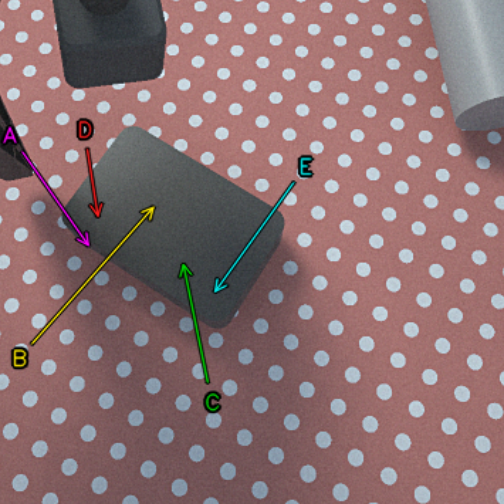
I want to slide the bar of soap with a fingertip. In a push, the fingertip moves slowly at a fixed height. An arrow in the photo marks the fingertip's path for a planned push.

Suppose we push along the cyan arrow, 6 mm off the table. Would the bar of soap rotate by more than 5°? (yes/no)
yes
